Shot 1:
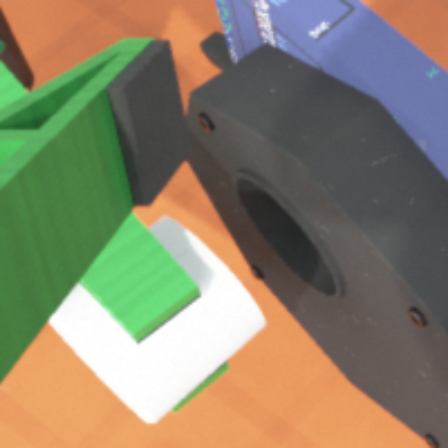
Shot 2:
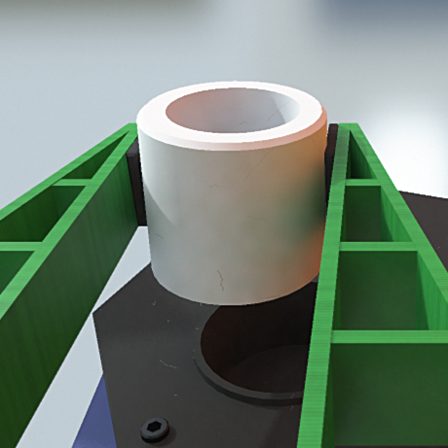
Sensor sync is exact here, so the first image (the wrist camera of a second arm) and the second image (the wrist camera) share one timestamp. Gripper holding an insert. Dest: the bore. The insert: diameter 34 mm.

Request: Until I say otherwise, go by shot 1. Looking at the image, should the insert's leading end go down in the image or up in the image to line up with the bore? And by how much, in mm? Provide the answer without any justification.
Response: 3.8 mm down

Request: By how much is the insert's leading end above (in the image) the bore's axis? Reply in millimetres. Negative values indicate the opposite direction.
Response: 3.8
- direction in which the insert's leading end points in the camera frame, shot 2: [-0.04, 0.91, 0.42]
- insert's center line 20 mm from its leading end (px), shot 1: (140, 333)
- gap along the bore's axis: 19.2 mm
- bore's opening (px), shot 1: (285, 238)
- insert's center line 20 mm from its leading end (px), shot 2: (236, 164)
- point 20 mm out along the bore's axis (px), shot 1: (217, 290)

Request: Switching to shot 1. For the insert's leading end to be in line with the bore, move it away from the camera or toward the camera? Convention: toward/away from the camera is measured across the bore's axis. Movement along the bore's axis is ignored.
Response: away

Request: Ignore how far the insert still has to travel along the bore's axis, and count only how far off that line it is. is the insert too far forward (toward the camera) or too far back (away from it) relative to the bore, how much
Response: too far forward, 7.7 mm
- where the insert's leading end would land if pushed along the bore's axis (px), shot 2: (247, 331)
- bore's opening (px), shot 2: (288, 331)

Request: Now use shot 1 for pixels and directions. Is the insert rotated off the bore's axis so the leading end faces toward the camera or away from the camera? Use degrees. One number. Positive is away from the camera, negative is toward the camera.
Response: -1
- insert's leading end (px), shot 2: (240, 255)

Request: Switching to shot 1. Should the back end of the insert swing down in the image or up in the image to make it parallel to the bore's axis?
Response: up

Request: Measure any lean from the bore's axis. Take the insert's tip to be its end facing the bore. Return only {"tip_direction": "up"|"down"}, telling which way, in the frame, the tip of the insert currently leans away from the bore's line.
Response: {"tip_direction": "up"}
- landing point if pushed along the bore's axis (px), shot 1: (281, 220)
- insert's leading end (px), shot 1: (214, 272)
